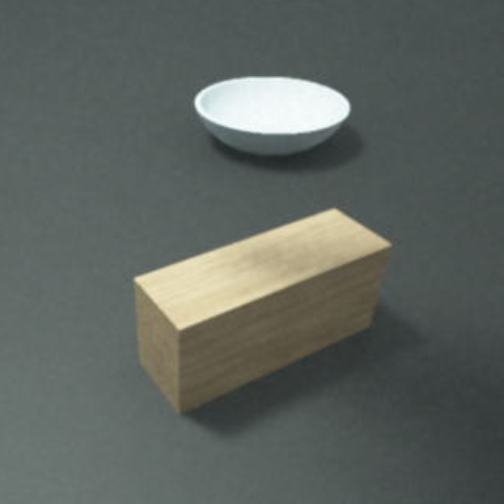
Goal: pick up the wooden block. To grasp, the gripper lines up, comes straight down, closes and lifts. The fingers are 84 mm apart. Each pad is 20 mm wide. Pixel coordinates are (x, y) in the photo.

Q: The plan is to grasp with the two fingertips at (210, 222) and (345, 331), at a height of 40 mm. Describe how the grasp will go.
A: It's held firmly, and lifts cleanly.
